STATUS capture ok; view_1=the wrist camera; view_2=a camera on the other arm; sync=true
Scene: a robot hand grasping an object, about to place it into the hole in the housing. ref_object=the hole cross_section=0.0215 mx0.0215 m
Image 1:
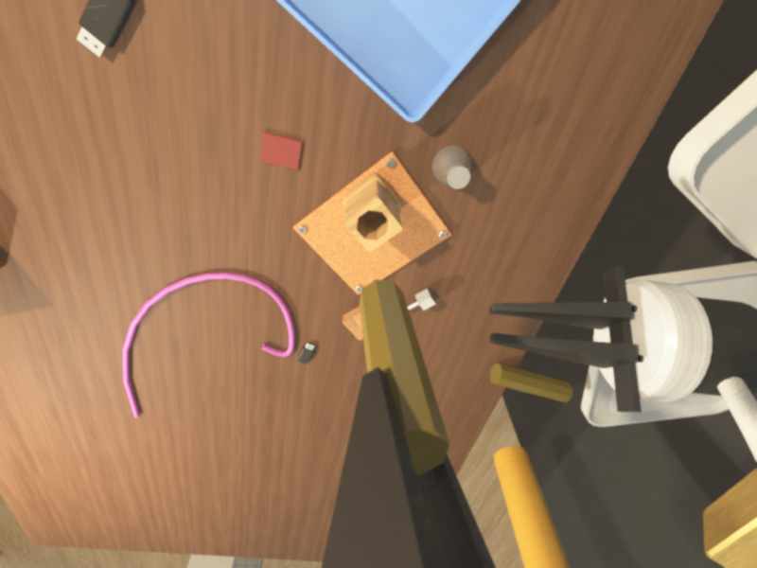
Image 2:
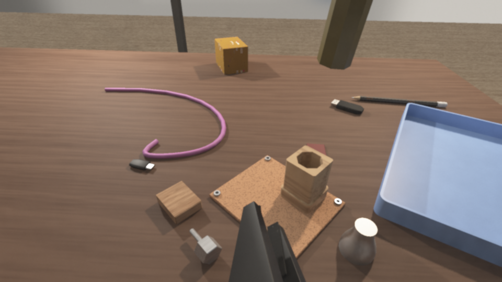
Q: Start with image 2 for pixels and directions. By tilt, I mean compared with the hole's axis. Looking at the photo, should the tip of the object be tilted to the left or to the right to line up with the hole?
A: To the right.
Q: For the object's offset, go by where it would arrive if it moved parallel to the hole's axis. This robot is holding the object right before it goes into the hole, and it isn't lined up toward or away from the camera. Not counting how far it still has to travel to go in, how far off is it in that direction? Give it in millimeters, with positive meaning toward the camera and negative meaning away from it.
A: +1.4 mm
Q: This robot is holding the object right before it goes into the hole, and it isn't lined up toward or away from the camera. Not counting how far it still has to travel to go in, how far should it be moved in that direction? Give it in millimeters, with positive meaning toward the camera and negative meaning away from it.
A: -1.4 mm
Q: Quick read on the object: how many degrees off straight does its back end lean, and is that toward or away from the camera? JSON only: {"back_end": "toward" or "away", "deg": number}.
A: {"back_end": "toward", "deg": 3}
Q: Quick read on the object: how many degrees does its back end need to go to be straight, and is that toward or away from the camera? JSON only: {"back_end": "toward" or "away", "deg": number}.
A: {"back_end": "away", "deg": 3}
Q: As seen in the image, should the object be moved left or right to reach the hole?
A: Left
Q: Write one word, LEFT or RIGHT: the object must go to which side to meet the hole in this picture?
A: LEFT
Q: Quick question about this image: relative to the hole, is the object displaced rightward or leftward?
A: It's displaced rightward.
